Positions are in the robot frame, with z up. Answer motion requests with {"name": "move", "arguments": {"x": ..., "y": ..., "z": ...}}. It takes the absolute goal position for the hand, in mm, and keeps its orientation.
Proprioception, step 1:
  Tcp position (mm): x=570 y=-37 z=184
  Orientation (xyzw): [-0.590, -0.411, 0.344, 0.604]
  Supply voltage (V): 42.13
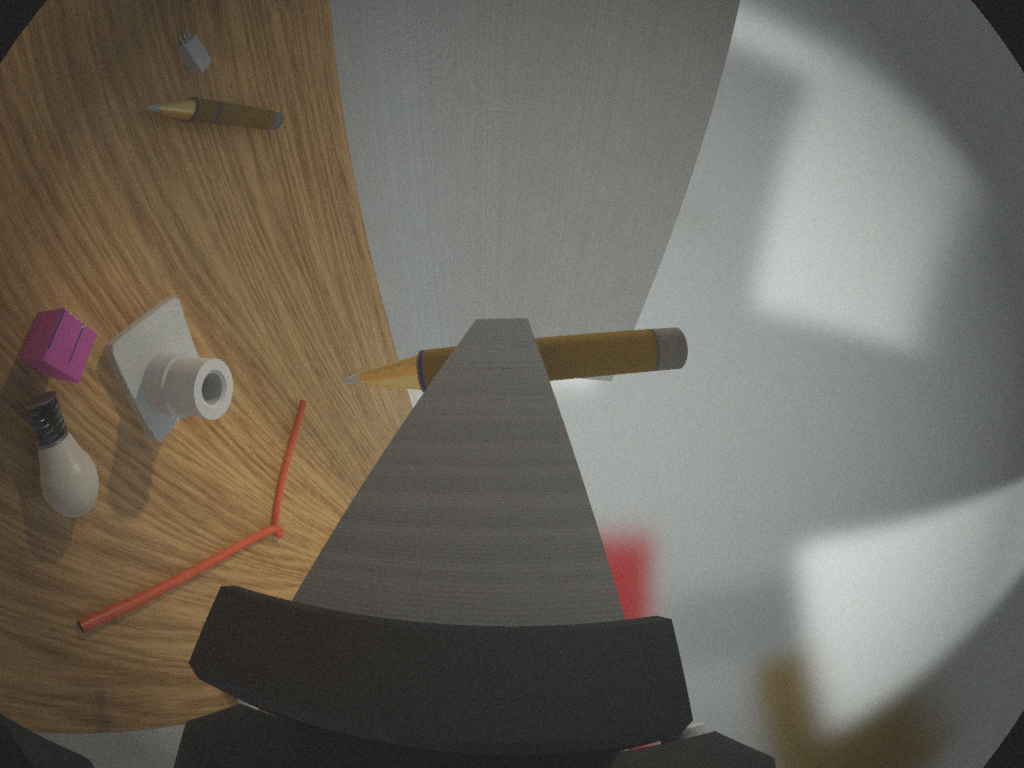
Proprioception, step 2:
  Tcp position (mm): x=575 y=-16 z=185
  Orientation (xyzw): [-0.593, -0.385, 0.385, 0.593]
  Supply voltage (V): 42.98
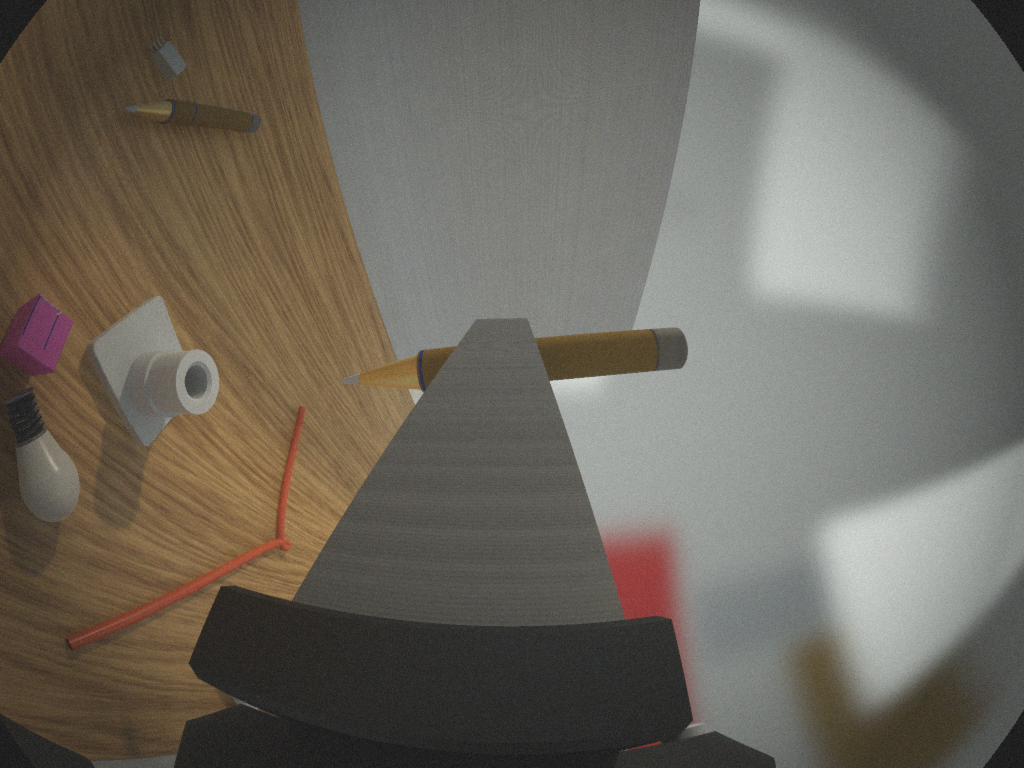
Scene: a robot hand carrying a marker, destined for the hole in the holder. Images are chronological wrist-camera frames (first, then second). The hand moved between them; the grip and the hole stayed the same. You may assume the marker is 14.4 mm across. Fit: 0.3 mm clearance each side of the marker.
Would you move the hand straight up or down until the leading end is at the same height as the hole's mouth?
{"name": "move", "arguments": {"x": 575, "y": -16, "z": 107}}

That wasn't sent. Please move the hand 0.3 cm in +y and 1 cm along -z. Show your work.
Now at x=575 y=-16 z=185
Move by x=0 y=3 z=-10
x: 575 + 0 = 575
y: -16 + 3 = -13
z: 185 - 10 = 175
=> {"name": "move", "arguments": {"x": 575, "y": -13, "z": 175}}

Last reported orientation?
[-0.593, -0.385, 0.385, 0.593]
